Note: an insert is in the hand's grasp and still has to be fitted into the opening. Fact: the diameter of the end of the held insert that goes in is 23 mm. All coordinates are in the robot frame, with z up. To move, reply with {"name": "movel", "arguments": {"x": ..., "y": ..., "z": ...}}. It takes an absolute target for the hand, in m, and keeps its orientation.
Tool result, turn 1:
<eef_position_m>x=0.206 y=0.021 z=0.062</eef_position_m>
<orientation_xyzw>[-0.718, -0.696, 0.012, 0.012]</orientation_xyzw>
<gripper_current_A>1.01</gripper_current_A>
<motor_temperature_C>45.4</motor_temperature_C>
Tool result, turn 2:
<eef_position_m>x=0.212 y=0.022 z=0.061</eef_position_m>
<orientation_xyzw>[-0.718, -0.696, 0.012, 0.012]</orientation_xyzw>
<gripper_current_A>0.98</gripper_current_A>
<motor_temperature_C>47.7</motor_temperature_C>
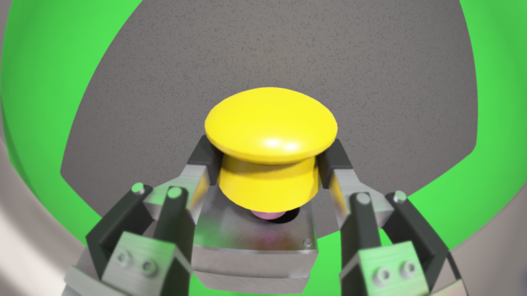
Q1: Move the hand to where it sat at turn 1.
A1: {"name": "movel", "arguments": {"x": 0.206, "y": 0.021, "z": 0.062}}
